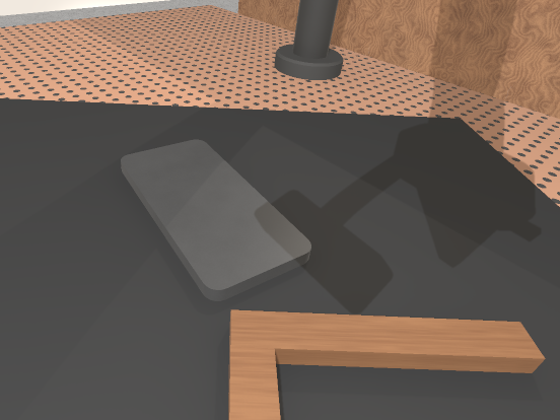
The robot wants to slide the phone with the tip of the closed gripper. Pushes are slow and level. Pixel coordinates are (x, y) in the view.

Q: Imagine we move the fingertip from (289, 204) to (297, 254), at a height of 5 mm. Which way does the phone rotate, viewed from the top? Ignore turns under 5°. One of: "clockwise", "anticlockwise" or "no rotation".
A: clockwise
